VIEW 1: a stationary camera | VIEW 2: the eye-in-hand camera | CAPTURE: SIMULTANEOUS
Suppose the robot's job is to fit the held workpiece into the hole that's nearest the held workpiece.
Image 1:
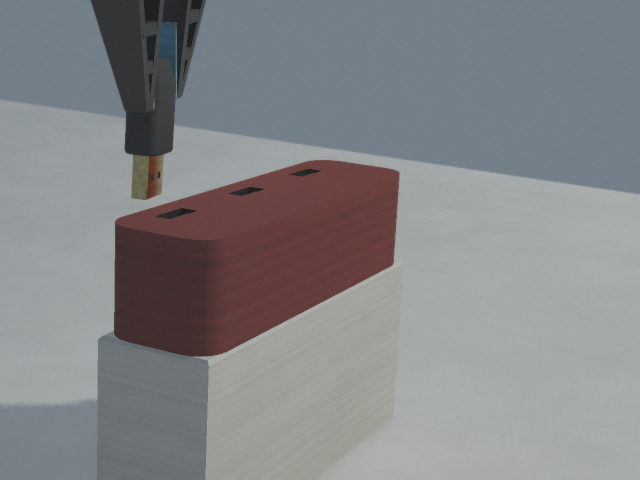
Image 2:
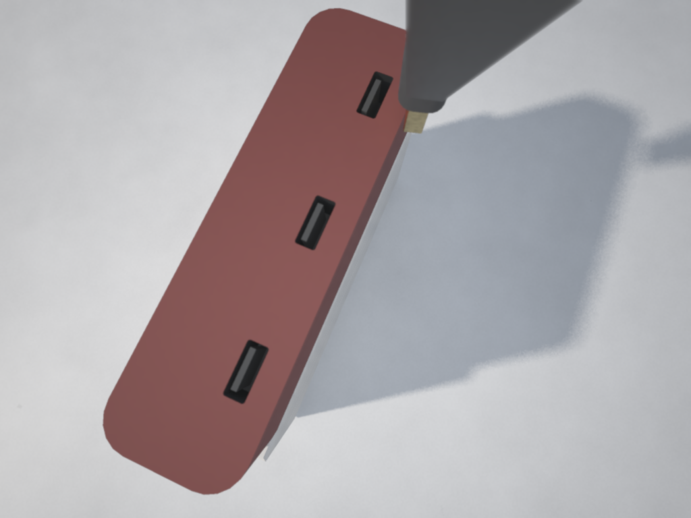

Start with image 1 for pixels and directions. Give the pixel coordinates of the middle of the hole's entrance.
[176, 213]

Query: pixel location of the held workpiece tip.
[146, 196]

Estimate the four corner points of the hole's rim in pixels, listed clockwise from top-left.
[154, 216], [181, 207], [197, 210], [170, 219]

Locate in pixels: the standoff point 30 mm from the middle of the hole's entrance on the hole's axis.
[178, 101]

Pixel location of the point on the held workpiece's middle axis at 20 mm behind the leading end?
[150, 122]

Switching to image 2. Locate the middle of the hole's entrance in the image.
[374, 94]

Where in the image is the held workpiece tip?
[415, 109]

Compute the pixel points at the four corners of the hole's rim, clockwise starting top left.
[375, 70], [394, 77], [374, 119], [355, 112]

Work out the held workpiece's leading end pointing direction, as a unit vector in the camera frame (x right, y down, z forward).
[0.03, 0.15, 0.99]

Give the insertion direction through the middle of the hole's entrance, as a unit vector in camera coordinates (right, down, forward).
[0.01, 0.20, 0.98]

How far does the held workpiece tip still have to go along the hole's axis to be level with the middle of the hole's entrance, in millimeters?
2.8 mm

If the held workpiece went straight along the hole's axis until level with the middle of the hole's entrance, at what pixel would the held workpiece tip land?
[413, 116]

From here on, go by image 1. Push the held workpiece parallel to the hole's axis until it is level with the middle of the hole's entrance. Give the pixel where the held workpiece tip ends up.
[146, 206]

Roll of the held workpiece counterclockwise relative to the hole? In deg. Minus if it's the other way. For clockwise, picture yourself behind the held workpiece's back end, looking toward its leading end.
15

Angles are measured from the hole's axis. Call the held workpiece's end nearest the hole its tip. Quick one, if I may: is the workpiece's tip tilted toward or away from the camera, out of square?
Toward

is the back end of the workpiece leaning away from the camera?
yes

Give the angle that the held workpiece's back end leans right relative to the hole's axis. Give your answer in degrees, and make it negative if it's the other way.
2

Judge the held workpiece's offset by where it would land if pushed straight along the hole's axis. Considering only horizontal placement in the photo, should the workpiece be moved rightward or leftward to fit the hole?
It should be moved rightward.

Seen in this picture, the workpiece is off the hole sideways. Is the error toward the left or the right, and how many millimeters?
Toward the left, 7.9 mm

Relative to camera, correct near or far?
Near

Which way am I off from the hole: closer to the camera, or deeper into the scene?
Deeper into the scene.

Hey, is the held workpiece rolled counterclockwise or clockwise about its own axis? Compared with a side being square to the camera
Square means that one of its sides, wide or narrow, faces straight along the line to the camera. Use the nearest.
Clockwise

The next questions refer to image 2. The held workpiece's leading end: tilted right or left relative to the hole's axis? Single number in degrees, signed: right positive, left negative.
1

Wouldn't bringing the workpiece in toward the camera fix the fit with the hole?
No

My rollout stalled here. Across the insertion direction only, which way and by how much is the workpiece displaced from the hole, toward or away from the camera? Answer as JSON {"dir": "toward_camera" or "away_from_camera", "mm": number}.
{"dir": "toward_camera", "mm": 4.2}
